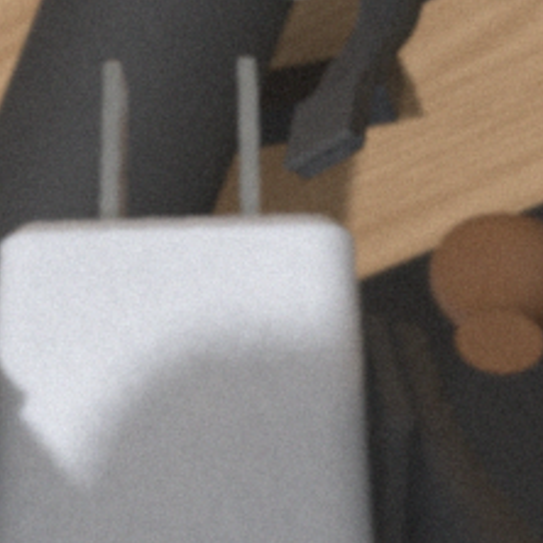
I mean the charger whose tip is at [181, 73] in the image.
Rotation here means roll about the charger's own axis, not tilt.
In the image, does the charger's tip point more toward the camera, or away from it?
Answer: away
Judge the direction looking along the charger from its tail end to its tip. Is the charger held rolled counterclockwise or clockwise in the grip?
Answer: counterclockwise
